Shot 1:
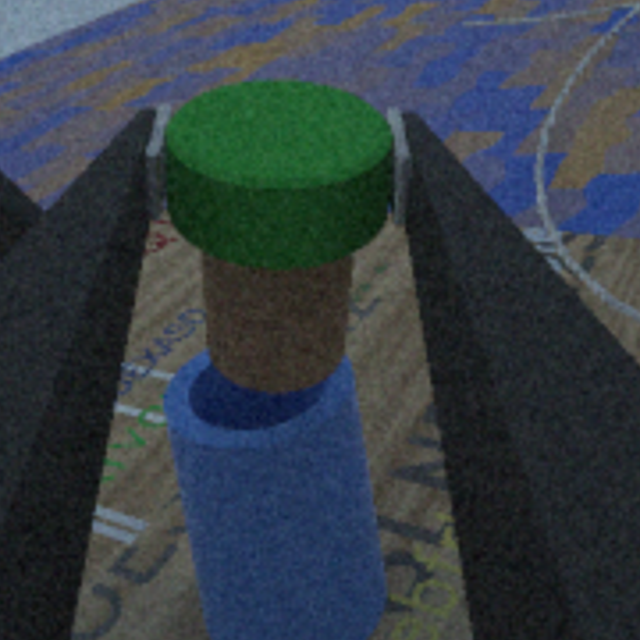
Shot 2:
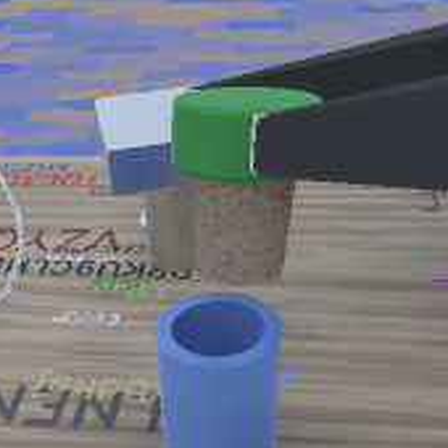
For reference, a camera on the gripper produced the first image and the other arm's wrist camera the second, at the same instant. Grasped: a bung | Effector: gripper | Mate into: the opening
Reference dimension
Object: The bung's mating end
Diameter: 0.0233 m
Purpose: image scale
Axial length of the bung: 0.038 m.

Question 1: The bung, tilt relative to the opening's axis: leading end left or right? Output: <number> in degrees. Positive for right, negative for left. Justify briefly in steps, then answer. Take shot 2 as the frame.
Leading end at [238, 269]
30 mm back along its center line: [245, 136]
If it were straight, that would be at [239, 145]
The difference has a component of 6.7 px right
At about 4.62 px/mm, that's 6.7 / 4.62 = 1.5 mm
Its rear end leans asin(1.5 / 30) = 3° that way, so its leading end points left
So: -3
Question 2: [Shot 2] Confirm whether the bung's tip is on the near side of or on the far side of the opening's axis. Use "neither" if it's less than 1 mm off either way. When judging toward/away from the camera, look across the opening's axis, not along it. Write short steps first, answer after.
Shot 2: leading end at [238, 269], opening at [217, 327]
Shot 1: leading end at [275, 343], opening at [258, 384]
Let g be the gap along the axis, d the offset away from shot 2's camera, and s the offset to the right in shot 2
s ≈ 5.1 mm
In shot 2 it looks 13.8 mm out along the axis: 0.81 g + 0.58 d - 0.01 s = 13.8
In shot 1 it looks 5.2 mm out along the axis: 0.84 g - 0.28 d - 0.46 s = 5.2
Solving: g = 11.6 mm, d = 7.7 mm
So: Far side
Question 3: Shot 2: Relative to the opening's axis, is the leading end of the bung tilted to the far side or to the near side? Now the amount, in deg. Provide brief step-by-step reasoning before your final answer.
If it were straight, the bung would be seen about 59° from end-on
It's seen about 70° from end-on
Its rear end leans 70 - 59 = 11° to the far side, so its leading end points to the near side
So: Near side, 11°
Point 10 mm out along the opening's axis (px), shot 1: [248, 329]
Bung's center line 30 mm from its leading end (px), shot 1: [278, 171]
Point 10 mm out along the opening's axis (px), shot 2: [217, 292]
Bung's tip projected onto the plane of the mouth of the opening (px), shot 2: [238, 309]
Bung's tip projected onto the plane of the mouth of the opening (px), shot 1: [287, 410]
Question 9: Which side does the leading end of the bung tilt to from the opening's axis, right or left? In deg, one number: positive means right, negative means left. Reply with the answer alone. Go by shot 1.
-9
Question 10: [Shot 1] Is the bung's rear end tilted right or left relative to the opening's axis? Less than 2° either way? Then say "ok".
Right
